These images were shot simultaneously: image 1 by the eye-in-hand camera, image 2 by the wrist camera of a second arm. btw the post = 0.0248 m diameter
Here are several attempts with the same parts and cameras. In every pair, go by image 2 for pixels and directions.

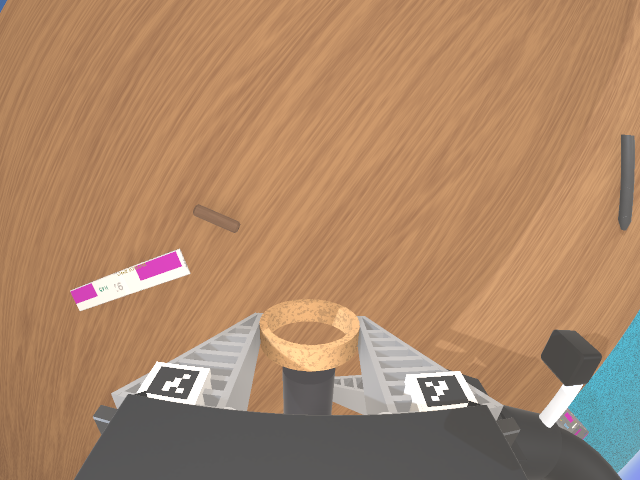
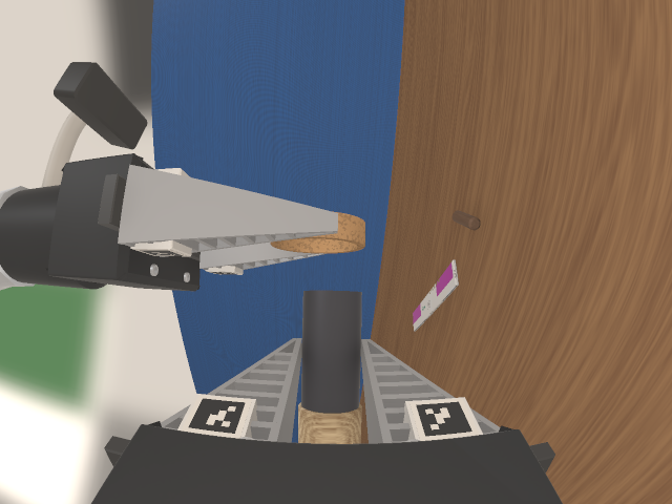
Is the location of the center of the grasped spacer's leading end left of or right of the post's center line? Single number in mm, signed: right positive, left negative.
-7
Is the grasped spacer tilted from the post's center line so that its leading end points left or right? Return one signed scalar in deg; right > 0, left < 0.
0

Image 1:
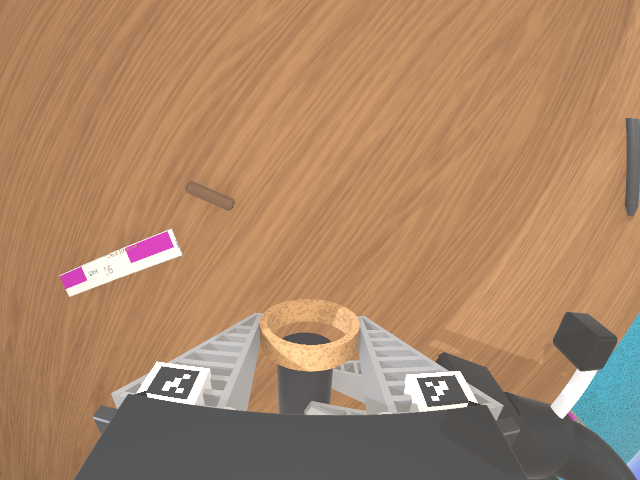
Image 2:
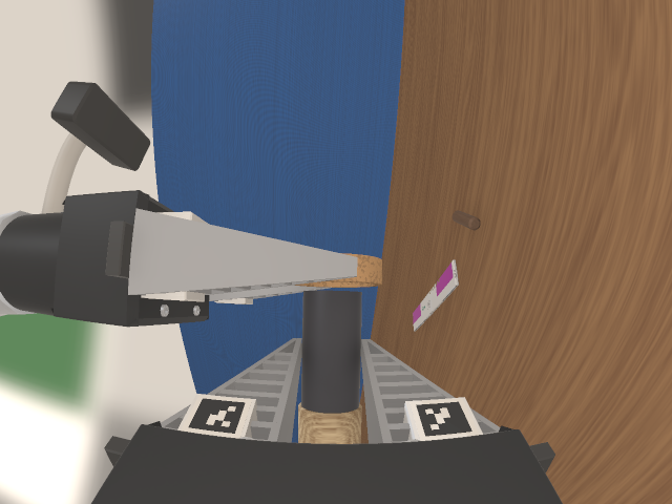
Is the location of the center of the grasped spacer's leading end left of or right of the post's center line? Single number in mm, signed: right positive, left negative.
0
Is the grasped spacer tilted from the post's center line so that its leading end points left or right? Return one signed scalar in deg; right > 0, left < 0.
0

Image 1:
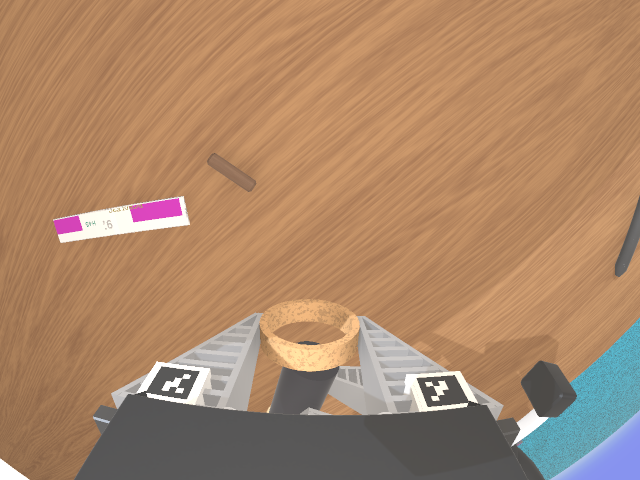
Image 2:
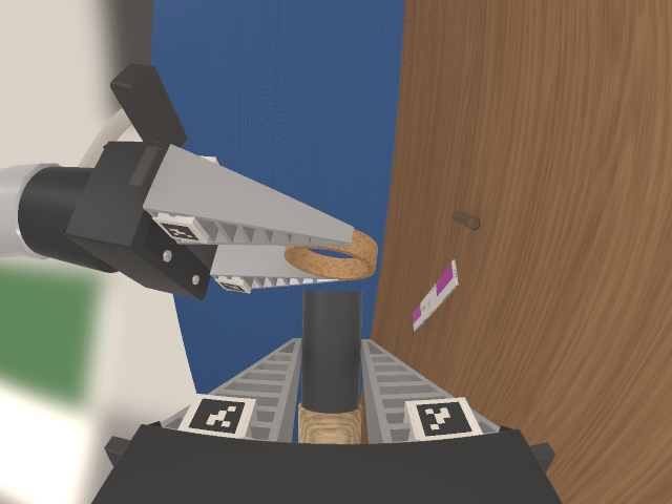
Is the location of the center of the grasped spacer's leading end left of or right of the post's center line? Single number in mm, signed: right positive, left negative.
-2
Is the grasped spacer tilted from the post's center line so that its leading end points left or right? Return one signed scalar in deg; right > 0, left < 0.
-9

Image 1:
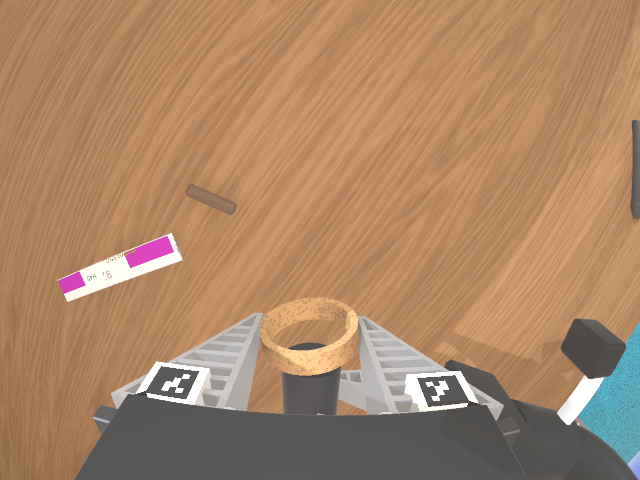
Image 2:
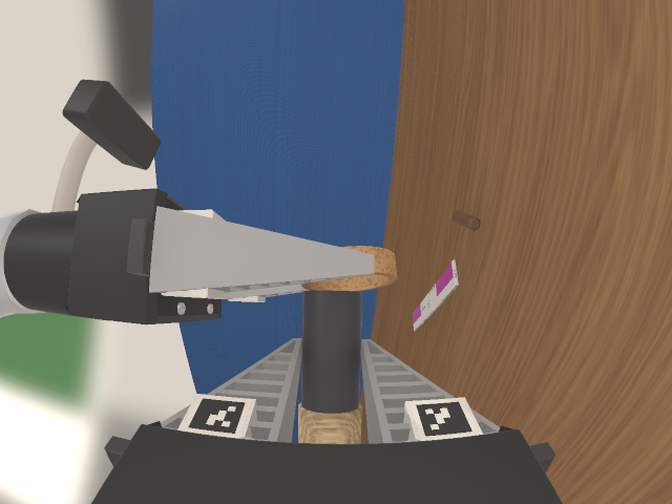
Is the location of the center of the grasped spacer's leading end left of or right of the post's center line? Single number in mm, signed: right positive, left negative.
7
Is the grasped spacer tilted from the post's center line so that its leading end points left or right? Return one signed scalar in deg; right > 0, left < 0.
5

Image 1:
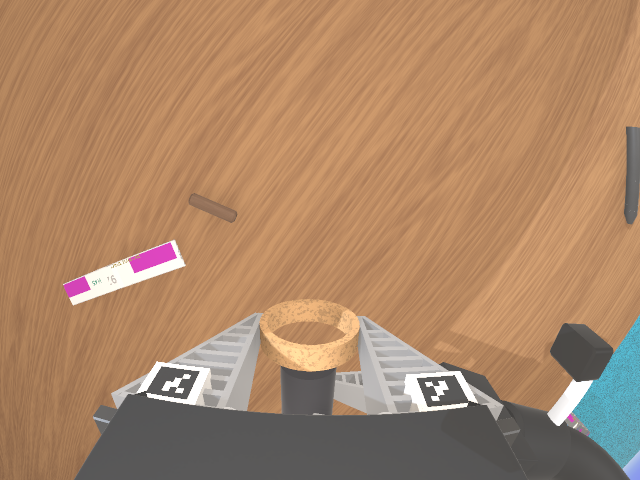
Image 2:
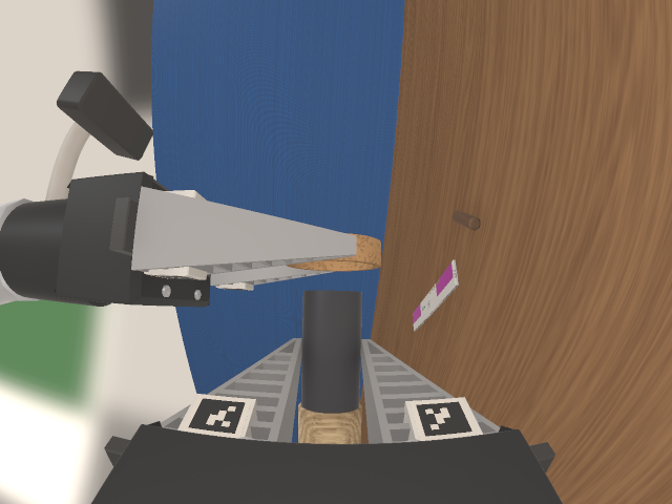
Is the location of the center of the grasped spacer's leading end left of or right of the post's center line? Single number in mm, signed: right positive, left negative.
0
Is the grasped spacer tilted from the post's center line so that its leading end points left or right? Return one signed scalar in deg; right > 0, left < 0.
0

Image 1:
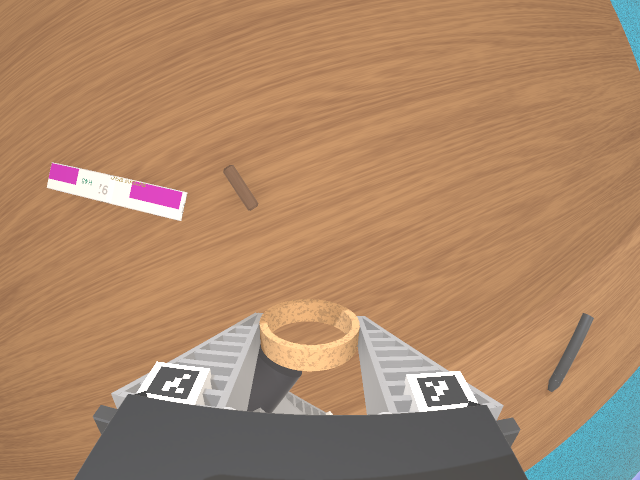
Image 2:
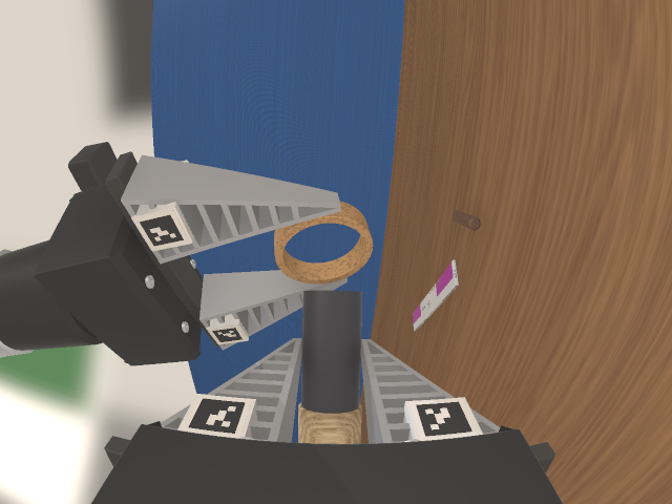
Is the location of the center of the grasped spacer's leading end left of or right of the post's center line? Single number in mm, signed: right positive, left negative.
-4
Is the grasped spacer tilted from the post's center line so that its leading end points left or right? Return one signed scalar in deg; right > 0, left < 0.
9
